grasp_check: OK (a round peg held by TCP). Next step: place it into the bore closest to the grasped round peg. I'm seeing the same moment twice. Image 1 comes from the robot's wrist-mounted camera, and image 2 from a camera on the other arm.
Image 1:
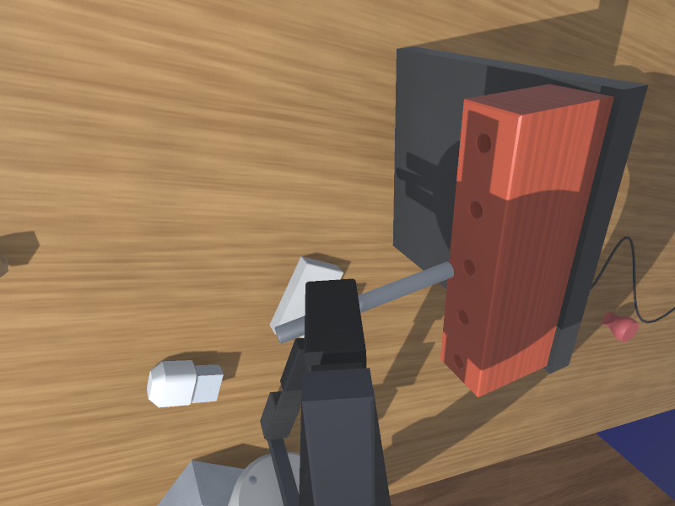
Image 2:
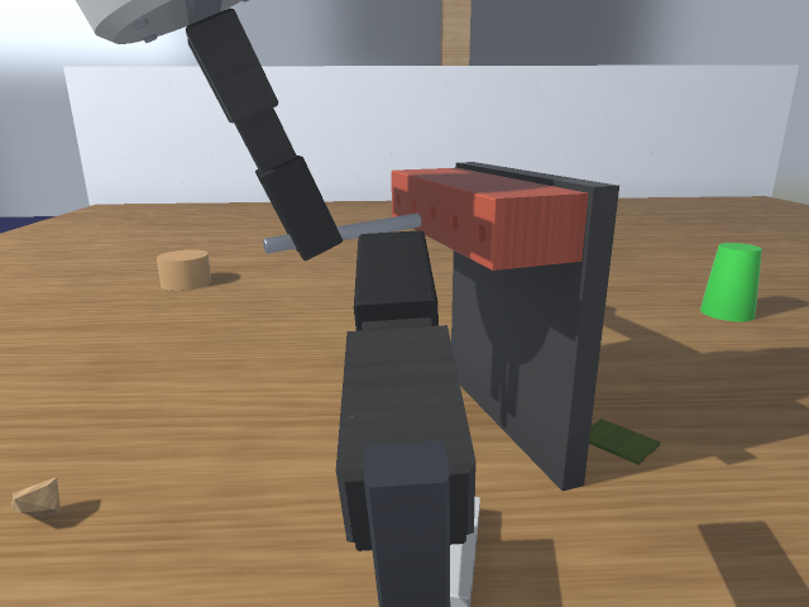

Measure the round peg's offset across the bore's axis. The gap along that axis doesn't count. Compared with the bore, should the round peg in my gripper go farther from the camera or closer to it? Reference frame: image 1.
It should go closer to the camera.
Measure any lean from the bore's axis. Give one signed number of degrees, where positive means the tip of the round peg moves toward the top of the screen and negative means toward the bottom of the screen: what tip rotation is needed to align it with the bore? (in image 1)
-3
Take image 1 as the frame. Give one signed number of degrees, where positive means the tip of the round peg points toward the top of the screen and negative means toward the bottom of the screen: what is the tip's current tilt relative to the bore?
3
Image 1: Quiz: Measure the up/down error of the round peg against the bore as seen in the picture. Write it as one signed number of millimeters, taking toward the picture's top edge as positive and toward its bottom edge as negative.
+2 mm
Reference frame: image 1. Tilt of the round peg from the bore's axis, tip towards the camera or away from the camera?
towards
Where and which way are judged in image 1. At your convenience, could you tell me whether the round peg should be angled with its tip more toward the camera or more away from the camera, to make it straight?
Away
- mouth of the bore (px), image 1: (468, 267)
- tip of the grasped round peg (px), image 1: (450, 269)
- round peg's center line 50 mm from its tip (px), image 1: (328, 316)
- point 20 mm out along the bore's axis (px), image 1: (424, 282)
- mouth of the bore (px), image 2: (432, 213)
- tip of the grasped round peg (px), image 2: (418, 220)
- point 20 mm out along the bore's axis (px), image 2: (390, 216)
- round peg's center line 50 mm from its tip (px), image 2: (311, 238)
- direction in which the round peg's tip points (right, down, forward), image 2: [0.90, -0.21, 0.39]
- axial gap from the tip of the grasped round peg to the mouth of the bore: 7 mm
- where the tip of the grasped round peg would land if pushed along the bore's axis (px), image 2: (432, 219)
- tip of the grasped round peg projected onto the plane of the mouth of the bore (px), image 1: (464, 264)
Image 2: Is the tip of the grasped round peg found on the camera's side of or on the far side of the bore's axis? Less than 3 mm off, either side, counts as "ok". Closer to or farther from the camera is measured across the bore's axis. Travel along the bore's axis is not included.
ok
